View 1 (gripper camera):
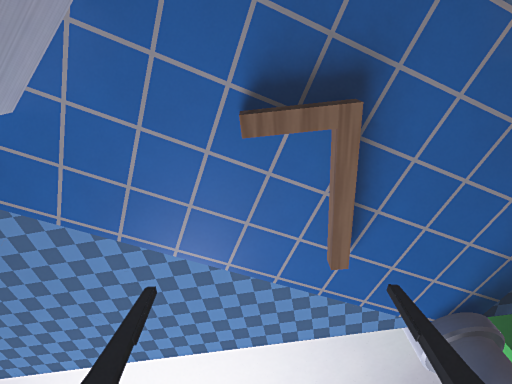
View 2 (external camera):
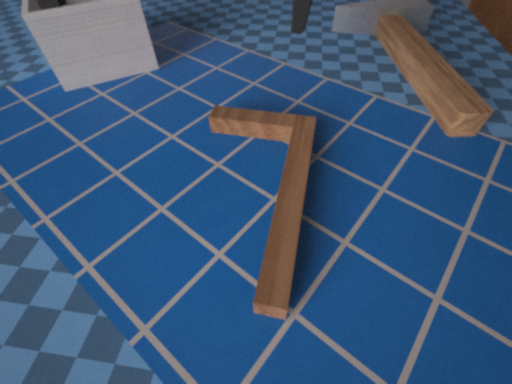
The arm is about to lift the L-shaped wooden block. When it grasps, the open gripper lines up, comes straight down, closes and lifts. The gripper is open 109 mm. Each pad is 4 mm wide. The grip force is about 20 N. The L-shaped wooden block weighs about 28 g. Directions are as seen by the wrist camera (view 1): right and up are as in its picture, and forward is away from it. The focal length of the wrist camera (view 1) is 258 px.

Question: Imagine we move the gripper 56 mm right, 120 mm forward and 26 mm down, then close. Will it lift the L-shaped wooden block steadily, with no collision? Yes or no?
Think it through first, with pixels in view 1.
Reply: Open fingertips: (265, 268) and (381, 267)
Their height above the table: 7 mm
Way in: clear.
Between the pads: nothing. They close 2 mm to the side of it.
Answer: No
